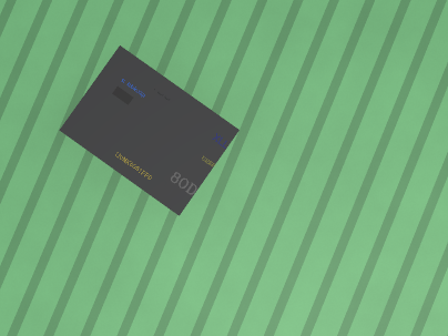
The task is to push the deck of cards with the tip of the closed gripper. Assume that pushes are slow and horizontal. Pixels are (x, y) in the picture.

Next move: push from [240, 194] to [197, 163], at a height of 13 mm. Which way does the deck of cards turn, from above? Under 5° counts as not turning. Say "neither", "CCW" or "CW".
neither
